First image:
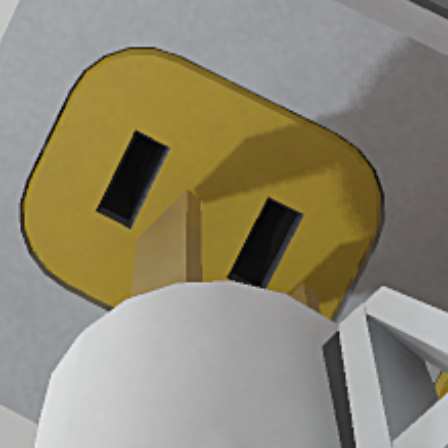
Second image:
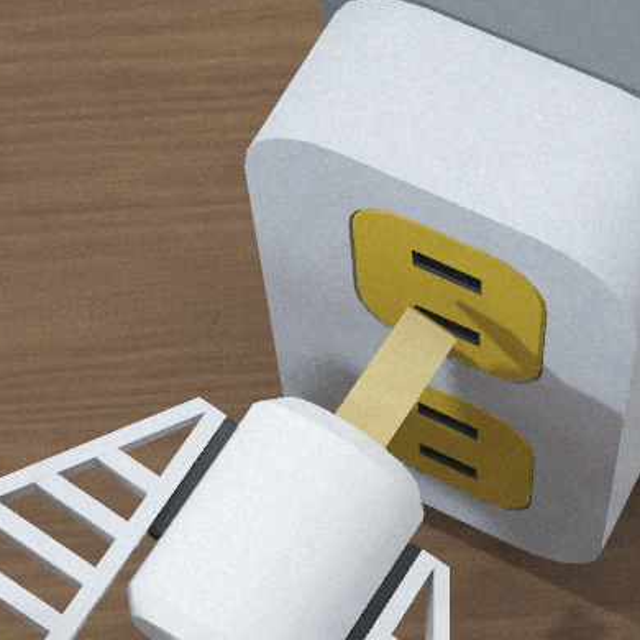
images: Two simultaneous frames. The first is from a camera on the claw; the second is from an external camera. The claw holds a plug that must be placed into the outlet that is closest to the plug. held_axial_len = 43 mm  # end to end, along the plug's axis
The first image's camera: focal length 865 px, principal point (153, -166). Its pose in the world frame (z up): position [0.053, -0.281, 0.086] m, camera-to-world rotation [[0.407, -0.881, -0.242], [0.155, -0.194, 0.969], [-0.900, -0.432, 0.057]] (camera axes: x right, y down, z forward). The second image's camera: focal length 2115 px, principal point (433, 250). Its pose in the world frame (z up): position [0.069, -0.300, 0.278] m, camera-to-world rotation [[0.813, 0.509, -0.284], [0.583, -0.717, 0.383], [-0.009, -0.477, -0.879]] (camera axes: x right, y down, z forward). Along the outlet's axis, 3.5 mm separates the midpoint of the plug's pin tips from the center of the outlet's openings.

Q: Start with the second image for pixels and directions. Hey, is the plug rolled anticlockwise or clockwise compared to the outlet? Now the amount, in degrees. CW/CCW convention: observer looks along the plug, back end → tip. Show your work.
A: Across its tip, its midline runs from (399, 318) to (447, 350)
Matched to the outlet, that would run from (399, 320) to (447, 348)
So it's rolled about 16° clockwise
Answer: 16 degrees clockwise
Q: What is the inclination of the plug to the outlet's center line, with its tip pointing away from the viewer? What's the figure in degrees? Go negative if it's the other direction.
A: -7
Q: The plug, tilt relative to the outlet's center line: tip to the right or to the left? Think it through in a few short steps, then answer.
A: Tip at (423, 334)
30 mm back along its center line: (270, 561)
If it were straight, that would be at (292, 565)
The difference has a component of 21.0 px to the left
At about 9.54 px/mm, that's 21.0 / 9.54 = 2.2 mm
Its back end leans asin(2.2 / 30) = 4° that way, so its tip points to the right
Answer: right
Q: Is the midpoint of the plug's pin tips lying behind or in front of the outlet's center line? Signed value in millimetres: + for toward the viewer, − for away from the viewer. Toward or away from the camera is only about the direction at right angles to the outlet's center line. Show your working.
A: The second image: tip at (423, 334), outlet at (446, 299)
The first image: tip at (226, 263), outlet at (198, 213)
Let g be the gap along the axis, d the offset away from the second image's camera, and s the offset to the right in the second image
s ≈ -0.4 mm
In the second image it looks 4.6 mm out along the axis: 0.91 g + 0.41 d = 4.6
In the first image it looks 2.6 mm across the axis (right is positive): 0.83 d + 0.56 s = 2.6
Solving: g = 3.5 mm, d = 3.4 mm
Answer: -3.4
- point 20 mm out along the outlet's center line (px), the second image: (361, 450)
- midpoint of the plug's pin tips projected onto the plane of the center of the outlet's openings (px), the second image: (437, 308)
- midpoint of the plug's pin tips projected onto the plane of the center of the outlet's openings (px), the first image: (226, 241)
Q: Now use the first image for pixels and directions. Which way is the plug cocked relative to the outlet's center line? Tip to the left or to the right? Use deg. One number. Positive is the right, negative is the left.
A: -3
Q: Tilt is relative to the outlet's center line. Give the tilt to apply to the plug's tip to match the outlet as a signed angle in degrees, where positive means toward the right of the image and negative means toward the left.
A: +3°
